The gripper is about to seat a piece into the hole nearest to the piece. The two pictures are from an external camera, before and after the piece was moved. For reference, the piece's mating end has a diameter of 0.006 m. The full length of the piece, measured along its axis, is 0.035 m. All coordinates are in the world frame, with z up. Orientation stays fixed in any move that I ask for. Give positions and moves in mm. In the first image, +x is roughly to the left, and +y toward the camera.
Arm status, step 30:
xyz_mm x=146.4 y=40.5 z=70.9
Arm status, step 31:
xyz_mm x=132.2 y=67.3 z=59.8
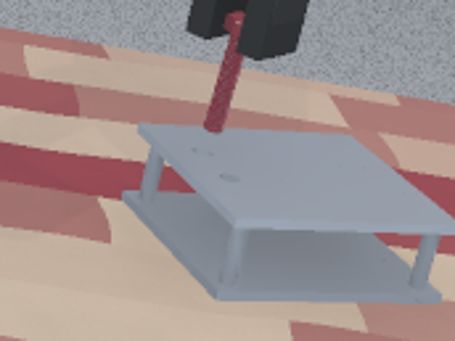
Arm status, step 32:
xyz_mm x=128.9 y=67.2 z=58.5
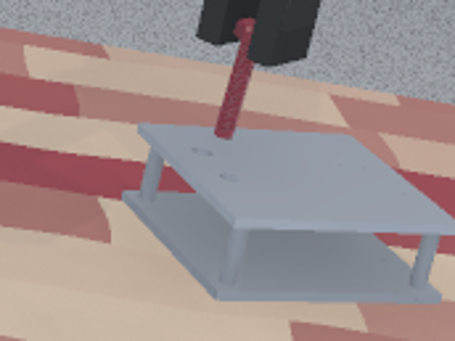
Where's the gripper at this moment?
x=128.9 y=67.2 z=58.5
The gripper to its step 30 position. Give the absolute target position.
x=146.4 y=40.5 z=70.9
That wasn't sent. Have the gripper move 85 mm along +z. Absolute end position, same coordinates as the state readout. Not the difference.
x=128.9 y=67.2 z=143.5
